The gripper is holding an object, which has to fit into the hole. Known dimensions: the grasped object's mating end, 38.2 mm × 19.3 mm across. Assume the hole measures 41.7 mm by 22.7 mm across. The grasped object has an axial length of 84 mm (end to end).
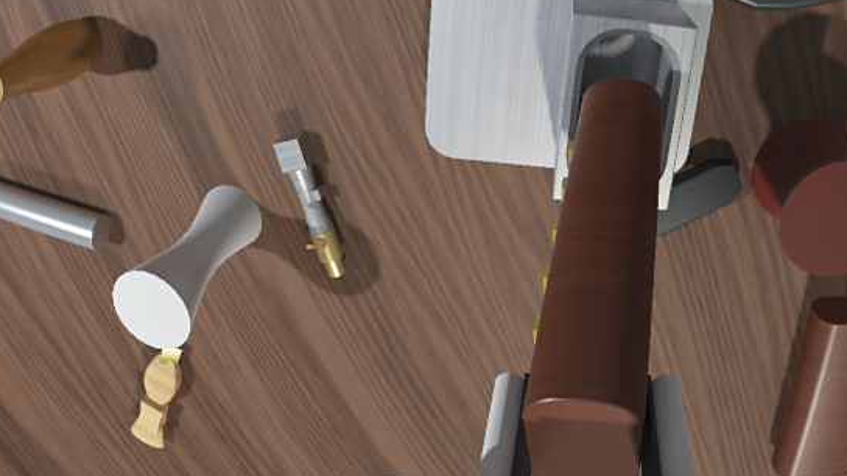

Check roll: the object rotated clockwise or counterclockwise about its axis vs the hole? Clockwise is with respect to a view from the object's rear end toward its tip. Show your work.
Across its tip, its midline runs from (582,139) to (660,145)
Matched to the hole, that would run from (582,136) to (660,148)
So it's rolled about 6° counterclockwise
Answer: counterclockwise
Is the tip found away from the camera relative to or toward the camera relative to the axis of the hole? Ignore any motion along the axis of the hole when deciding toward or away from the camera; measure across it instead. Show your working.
Tip at (621,142), hole at (622,116)
Gap along the axis ≈ 7.0 mm
Pushed straight in, it lands at (619,132)
Its miss has a component of 15.2 px away from the camera
Scale that way ≈ 3.71 px/mm
Offset = 15.2 / 3.71 = 4.1 mm
Answer: away
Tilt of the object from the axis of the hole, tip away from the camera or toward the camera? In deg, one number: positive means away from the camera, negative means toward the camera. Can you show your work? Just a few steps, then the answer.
If it were straight, the object would be seen about 21° from end-on
It's seen about 39° from end-on
Its rear end leans 39 - 21 = 18° away from the camera, so its tip points toward the camera
Answer: -18
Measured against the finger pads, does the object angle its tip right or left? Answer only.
right
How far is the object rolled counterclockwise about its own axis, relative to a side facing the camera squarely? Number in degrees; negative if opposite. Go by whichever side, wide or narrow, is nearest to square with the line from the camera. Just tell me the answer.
4
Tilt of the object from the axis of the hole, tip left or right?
right
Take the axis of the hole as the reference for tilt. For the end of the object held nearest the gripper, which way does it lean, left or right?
left
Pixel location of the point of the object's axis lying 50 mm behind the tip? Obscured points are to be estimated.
(602,302)
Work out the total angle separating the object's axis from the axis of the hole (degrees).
20°
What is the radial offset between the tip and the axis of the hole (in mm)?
4.3 mm
